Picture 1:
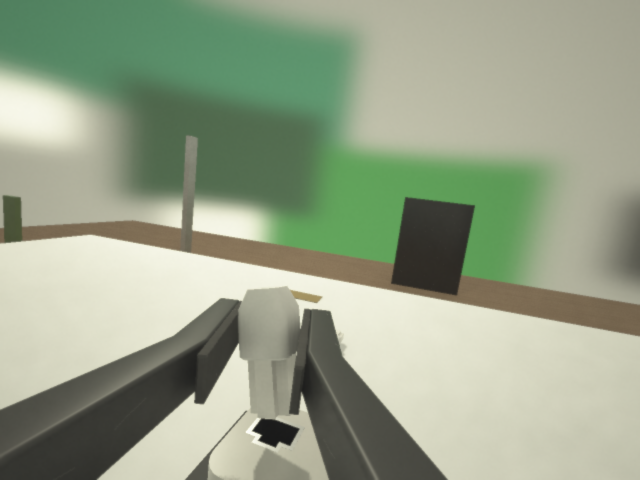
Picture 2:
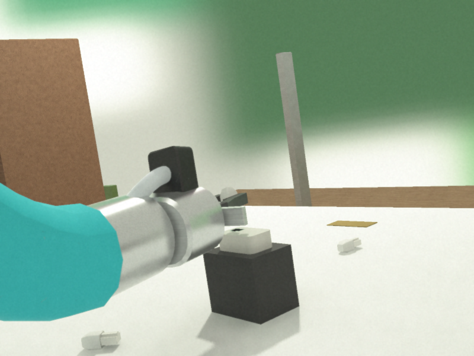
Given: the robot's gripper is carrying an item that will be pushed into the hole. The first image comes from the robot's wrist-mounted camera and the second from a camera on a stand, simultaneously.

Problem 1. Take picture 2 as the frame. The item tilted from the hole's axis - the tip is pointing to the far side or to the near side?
Near side
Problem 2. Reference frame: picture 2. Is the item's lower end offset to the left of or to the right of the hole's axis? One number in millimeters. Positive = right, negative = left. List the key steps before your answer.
Tip at (233, 221), hole at (237, 229)
Gap along the axis ≈ 9.4 mm
Pushed straight in, it lands at (235, 230)
Its miss has a component of 2.4 px left
Scale that way ≈ 1.02 px/mm
Offset = 2.4 / 1.02 = 2.4 mm
Answer: -2.4
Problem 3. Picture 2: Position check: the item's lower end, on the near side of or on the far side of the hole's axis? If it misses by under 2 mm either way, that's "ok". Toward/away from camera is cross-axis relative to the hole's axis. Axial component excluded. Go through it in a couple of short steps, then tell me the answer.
Picture 2: tip at (233, 221), hole at (237, 229)
Picture 1: tip at (275, 409), hole at (276, 430)
Let g be the gap along the axis, d the offset away from picture 2's camera, and s the offset to the right in picture 2
s ≈ -2.4 mm
In picture 2 it looks 8.7 mm out along the axis: 0.98 g + 0.19 d = 8.7
In picture 1 it looks -0.7 mm across the axis (right is positive): -0.48 d + 0.88 s = -0.7
Solving: g = 9.4 mm, d = -2.9 mm
Answer: Near side
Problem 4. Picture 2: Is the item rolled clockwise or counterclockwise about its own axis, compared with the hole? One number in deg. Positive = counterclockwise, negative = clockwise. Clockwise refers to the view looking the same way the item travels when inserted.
1
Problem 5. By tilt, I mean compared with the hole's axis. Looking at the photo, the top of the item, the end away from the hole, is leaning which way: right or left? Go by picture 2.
left
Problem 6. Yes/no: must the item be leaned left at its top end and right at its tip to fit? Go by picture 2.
no
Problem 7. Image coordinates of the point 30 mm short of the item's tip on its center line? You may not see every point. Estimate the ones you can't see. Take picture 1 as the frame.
(268, 299)
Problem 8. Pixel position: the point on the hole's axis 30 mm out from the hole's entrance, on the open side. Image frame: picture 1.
(286, 333)
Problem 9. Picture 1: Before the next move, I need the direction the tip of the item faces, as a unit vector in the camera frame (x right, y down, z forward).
[0.08, 0.99, -0.08]
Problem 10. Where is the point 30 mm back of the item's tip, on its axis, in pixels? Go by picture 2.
(228, 191)
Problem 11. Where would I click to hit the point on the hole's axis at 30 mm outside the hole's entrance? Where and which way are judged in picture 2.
(233, 199)
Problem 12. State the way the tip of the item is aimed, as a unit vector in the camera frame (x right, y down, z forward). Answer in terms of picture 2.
[0.19, 0.96, -0.20]
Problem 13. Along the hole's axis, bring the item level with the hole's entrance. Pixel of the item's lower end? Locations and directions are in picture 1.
(272, 439)
